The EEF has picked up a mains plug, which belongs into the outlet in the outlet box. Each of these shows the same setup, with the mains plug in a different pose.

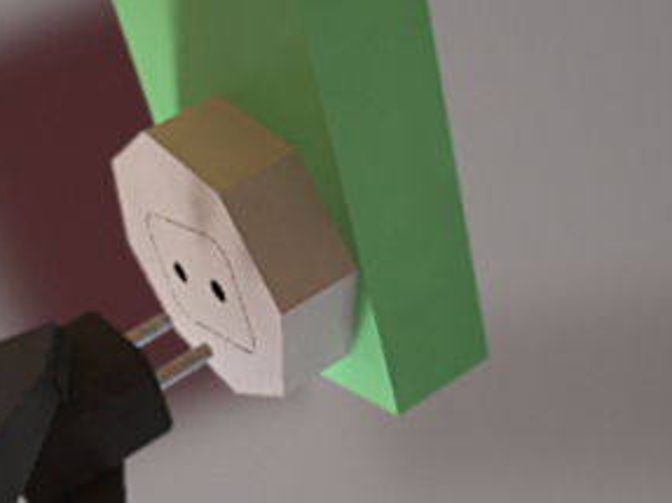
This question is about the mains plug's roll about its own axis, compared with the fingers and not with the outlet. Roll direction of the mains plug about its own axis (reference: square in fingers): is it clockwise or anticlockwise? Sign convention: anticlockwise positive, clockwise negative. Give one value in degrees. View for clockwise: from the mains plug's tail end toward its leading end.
-11

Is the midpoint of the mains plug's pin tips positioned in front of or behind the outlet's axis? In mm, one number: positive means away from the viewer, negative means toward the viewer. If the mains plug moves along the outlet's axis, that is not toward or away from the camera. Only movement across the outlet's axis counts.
-1.8

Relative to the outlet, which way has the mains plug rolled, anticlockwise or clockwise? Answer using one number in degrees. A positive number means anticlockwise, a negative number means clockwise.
-7

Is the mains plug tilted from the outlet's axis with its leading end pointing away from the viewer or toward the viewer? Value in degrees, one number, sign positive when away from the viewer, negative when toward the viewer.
0

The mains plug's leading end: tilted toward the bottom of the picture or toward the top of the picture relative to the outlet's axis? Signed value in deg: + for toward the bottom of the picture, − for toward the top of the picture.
-1

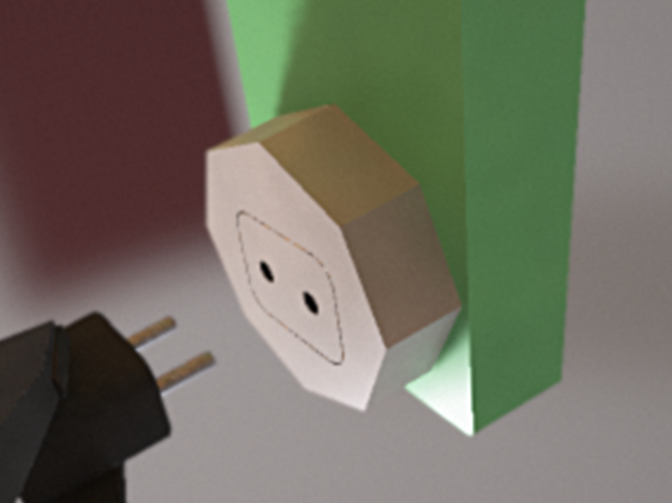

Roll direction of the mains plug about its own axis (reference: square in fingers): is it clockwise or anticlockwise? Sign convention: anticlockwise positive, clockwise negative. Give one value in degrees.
-14

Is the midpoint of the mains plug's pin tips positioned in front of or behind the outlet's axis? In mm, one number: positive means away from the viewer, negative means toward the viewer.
0.5

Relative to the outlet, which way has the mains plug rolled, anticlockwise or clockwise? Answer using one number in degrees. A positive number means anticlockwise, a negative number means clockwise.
0

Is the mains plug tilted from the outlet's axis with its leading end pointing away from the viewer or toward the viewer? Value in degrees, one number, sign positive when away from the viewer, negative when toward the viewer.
0

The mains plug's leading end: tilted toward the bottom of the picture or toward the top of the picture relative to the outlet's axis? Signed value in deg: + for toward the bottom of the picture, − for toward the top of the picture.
0

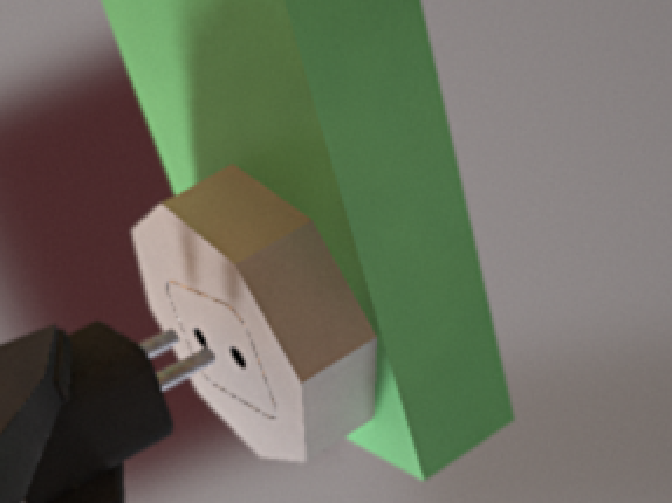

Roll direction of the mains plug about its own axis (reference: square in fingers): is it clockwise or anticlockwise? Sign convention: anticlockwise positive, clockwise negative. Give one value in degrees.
0

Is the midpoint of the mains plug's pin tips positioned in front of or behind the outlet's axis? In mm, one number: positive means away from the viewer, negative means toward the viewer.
-2.0

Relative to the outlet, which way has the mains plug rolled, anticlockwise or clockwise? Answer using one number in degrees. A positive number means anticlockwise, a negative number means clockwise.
0

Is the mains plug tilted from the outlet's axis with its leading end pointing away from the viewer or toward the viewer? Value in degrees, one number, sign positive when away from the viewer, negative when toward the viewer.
2

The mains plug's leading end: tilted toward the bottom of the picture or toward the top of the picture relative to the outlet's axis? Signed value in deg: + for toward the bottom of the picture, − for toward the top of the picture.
3

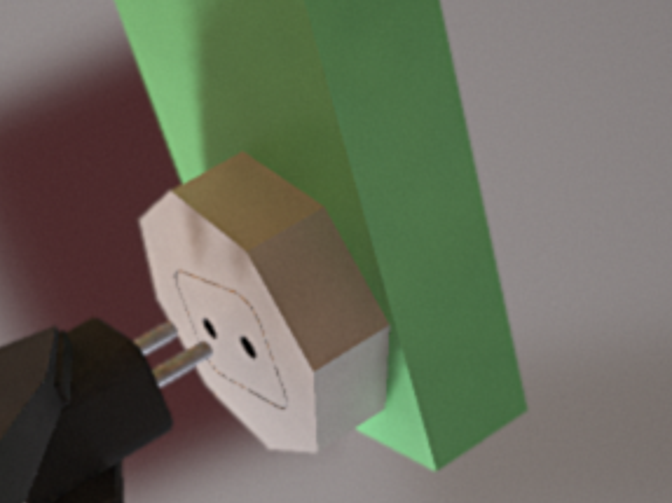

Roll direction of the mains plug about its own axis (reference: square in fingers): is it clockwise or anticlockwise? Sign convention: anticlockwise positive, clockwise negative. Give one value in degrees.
0

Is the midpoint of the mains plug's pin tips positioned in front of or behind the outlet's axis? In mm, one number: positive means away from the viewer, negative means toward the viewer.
-1.0

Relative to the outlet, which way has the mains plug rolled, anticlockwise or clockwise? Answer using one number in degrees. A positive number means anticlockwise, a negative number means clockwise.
0

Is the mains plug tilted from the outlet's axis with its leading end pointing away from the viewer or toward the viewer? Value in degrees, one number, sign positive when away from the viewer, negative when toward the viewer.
-1

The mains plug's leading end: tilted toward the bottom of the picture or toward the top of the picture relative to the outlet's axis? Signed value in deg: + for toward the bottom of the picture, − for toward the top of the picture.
0

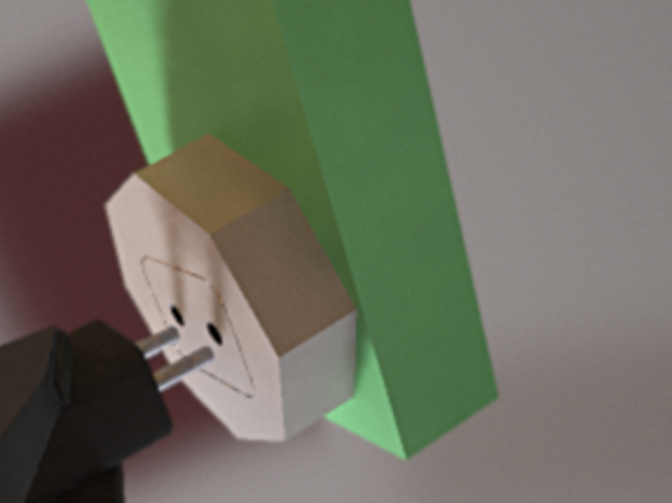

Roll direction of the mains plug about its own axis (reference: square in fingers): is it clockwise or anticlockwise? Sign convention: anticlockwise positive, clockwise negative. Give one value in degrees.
0

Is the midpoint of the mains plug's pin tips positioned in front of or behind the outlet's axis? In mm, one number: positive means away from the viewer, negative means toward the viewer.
2.5

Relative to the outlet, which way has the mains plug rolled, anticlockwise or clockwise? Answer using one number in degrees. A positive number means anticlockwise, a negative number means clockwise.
0

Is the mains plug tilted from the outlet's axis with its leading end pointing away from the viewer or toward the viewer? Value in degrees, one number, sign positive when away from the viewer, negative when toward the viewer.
-1

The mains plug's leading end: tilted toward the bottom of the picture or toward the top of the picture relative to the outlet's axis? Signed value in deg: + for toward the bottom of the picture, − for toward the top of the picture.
3

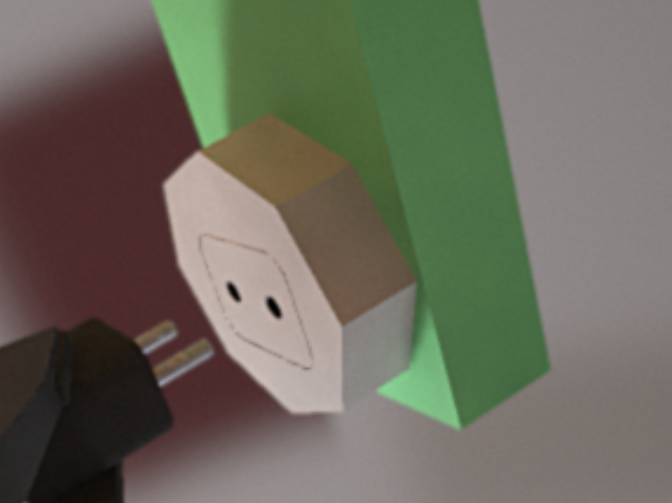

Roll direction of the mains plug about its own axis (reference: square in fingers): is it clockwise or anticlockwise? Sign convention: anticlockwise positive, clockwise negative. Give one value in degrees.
0

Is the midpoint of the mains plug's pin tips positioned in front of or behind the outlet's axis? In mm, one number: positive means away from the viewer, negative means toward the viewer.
0.0

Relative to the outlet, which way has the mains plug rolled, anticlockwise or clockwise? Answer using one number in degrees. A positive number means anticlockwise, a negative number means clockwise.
0

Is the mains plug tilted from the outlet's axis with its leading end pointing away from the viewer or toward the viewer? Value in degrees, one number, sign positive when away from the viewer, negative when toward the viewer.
0

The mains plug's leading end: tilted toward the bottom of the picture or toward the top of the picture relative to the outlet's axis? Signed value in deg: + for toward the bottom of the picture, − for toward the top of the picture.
0

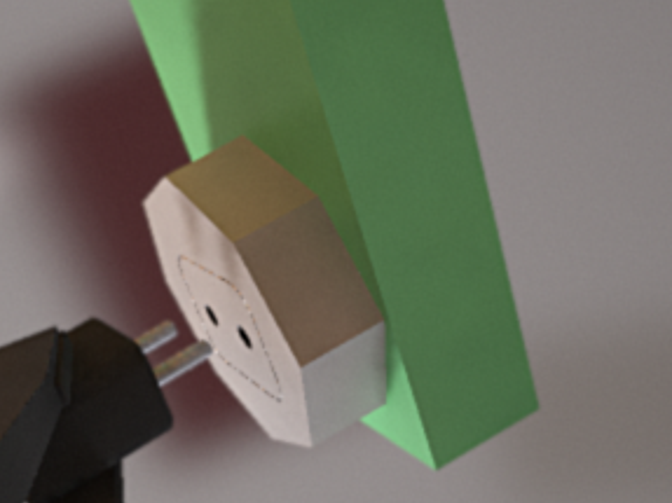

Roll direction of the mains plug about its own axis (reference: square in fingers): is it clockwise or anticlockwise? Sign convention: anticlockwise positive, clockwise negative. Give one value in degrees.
0

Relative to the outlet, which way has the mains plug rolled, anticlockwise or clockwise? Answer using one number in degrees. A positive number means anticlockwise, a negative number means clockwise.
0

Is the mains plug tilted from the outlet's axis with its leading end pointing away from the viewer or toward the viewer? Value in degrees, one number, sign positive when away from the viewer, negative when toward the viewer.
6

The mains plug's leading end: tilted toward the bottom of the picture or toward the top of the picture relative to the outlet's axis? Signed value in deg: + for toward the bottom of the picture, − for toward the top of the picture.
-1

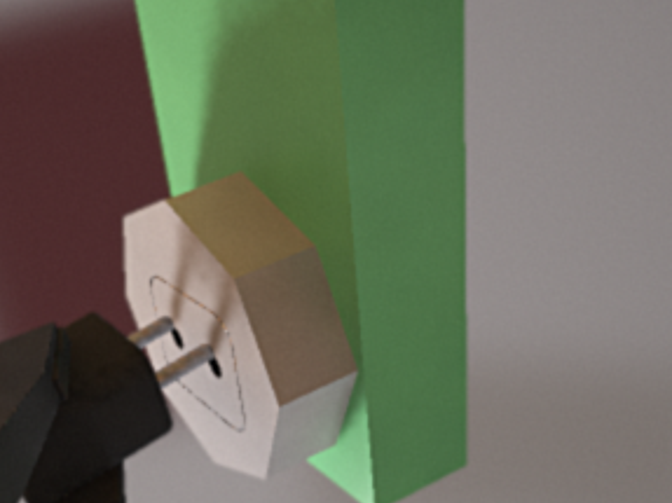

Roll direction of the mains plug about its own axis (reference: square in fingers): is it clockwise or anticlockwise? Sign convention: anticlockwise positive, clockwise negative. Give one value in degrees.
-9

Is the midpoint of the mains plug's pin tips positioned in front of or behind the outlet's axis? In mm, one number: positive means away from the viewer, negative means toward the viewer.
-2.4

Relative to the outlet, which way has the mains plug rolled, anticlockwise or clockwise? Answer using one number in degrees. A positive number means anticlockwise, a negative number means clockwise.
-2

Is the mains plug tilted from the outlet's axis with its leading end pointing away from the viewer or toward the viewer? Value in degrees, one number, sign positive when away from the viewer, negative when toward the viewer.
-3

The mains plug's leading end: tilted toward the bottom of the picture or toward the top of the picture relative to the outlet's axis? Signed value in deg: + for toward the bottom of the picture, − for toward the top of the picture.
-7
